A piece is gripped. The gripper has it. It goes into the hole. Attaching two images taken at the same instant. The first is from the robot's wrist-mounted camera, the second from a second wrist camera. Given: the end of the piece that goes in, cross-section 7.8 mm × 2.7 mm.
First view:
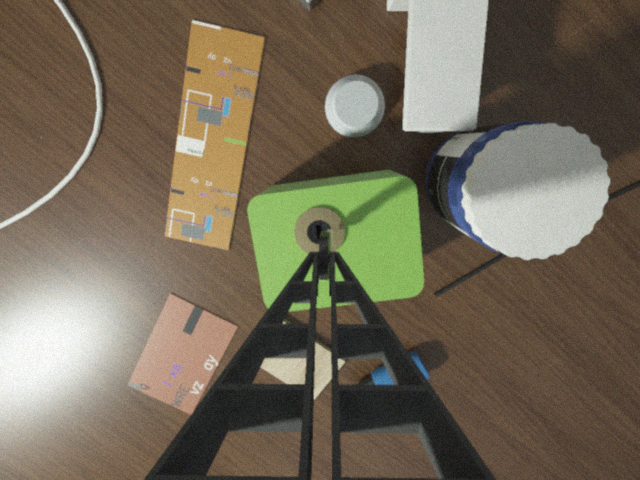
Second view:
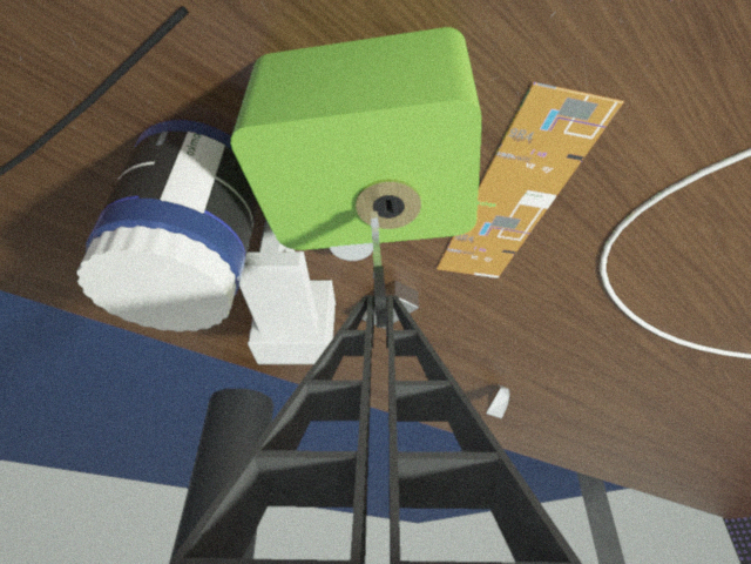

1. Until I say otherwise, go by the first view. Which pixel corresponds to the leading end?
[330, 235]

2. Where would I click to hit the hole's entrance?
[319, 232]

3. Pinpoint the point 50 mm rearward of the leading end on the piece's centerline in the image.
[323, 260]

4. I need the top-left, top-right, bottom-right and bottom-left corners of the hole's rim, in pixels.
[315, 225], [321, 224], [323, 239], [317, 240]

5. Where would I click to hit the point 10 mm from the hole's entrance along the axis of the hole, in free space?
[318, 236]

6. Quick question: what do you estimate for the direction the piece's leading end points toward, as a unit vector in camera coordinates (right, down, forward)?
[0.09, -0.22, 0.97]

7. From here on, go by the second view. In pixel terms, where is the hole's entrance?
[388, 206]

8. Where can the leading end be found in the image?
[373, 213]

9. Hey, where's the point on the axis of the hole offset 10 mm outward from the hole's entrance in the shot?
[388, 224]

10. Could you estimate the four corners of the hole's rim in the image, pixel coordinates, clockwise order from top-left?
[383, 200], [391, 199], [393, 213], [386, 214]

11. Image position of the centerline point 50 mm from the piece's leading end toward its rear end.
[381, 317]

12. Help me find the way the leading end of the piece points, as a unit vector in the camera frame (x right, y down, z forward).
[-0.05, -0.82, 0.57]

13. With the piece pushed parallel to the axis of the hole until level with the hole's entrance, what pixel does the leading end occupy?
[374, 205]

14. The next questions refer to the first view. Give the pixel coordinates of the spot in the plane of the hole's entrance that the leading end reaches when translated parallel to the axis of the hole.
[330, 233]

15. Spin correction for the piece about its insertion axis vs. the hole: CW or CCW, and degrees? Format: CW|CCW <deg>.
CCW 7

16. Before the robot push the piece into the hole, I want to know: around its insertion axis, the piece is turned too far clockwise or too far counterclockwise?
Too far clockwise

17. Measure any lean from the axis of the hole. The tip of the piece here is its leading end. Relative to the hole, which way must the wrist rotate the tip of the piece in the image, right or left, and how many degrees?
Left, 3 degrees

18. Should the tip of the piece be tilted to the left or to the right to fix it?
The tip should be tilted to the left.

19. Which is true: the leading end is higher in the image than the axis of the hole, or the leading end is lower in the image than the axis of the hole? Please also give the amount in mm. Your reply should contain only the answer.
Lower, 1 mm
